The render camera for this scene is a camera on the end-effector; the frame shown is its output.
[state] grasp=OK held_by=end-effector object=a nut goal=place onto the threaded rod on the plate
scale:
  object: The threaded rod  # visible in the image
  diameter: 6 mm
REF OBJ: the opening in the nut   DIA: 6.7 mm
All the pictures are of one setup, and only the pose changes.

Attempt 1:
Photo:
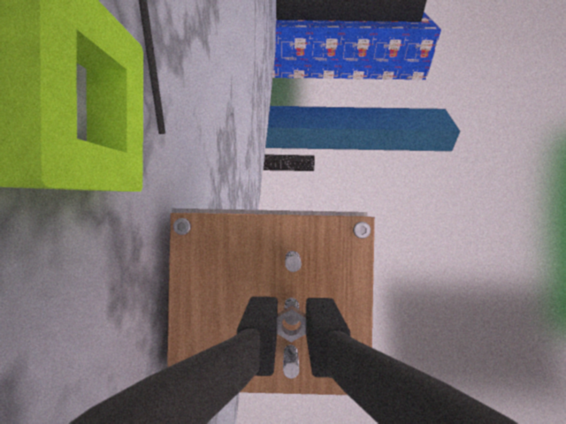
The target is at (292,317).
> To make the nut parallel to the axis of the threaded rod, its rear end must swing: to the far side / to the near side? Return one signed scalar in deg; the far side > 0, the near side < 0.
0.0

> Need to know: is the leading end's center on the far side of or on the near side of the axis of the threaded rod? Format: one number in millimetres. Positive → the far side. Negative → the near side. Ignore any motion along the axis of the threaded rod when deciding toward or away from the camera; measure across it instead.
0
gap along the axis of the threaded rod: 3 mm

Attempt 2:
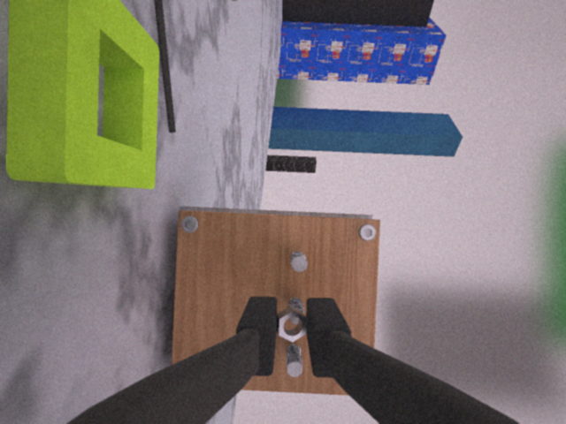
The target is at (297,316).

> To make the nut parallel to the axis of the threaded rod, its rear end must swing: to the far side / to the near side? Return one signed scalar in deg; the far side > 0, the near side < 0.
-5.6

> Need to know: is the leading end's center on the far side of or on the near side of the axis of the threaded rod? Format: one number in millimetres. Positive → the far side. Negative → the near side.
0
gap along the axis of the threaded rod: 5 mm

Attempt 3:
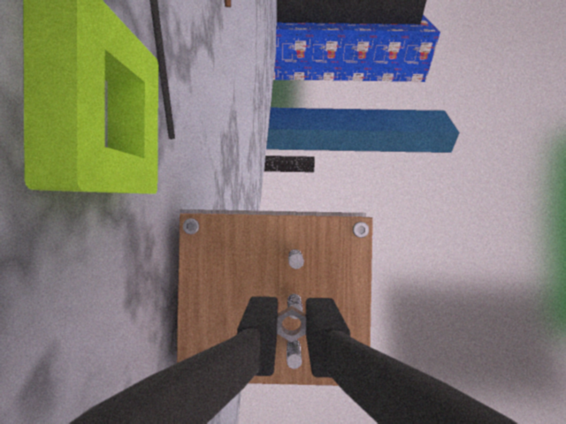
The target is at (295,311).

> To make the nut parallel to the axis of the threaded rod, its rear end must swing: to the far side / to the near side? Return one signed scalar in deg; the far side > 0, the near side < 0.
0.0

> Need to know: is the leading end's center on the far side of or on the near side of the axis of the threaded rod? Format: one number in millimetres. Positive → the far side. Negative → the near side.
0
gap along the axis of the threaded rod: 12 mm

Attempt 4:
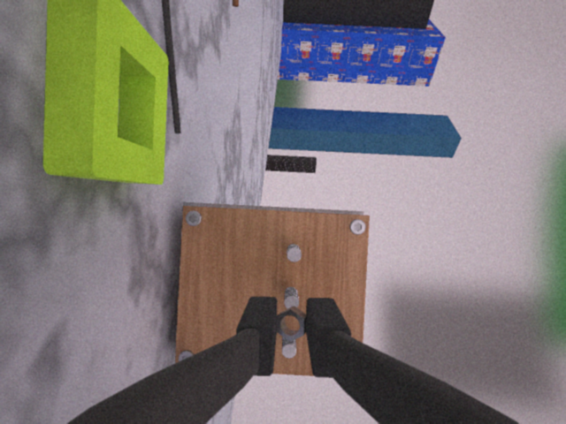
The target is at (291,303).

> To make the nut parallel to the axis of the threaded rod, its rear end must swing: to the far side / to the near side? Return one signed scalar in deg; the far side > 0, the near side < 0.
1.4

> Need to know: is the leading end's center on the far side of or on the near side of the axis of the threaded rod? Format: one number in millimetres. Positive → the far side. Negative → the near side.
2

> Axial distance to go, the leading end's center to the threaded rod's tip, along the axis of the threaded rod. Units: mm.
Hard to tell when looking along the axis: roughly 11 to 26 mm. A look from the side would help.

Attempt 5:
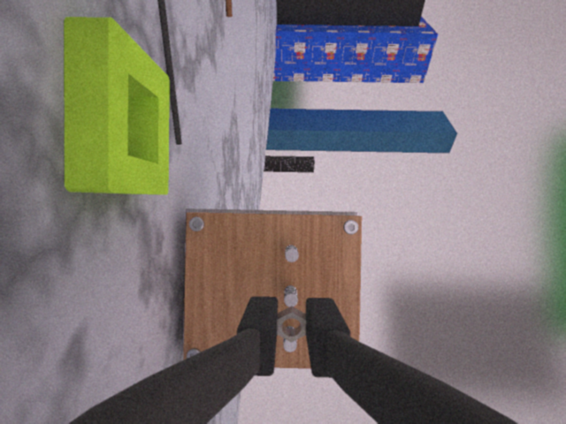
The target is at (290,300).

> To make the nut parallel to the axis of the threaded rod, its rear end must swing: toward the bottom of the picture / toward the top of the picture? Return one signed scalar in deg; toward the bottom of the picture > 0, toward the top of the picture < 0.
-10.4

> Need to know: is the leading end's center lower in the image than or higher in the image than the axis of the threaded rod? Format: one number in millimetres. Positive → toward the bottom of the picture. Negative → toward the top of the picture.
0

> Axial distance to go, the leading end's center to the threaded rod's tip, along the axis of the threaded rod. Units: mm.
Hard to tell when looking along the axis: roughly 20 to 36 mm. A look from the side would help.

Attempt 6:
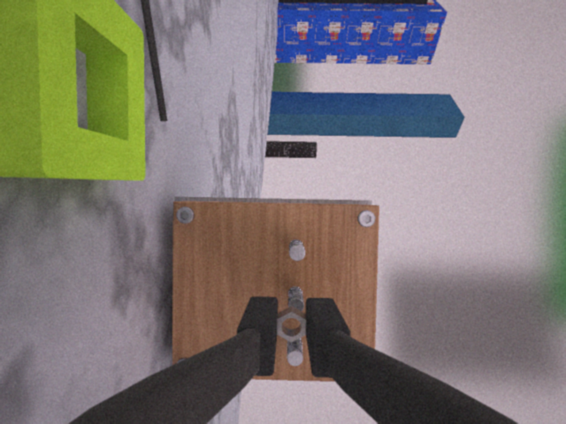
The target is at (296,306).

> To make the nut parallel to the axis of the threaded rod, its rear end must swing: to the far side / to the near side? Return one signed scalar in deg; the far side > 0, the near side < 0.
-6.2

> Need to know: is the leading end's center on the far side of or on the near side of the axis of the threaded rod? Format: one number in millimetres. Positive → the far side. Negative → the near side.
4
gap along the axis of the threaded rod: 3 mm

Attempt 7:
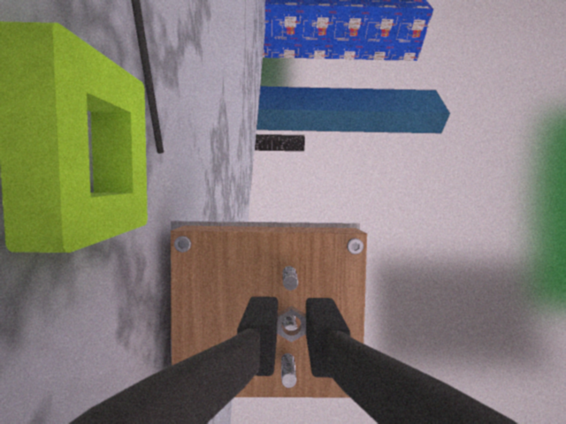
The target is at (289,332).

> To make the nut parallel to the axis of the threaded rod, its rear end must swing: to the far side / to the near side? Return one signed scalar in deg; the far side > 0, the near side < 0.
3.8

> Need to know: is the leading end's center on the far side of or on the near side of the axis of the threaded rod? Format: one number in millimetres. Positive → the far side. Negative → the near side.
-9
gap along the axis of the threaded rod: 11 mm

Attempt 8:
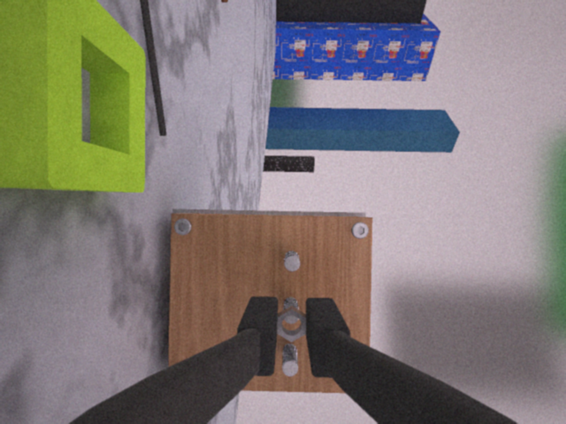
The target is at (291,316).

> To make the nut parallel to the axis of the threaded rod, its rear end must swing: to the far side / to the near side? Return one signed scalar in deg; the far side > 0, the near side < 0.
0.0

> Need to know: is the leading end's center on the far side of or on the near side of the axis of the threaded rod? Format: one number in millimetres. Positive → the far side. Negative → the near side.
0
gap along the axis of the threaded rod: 6 mm
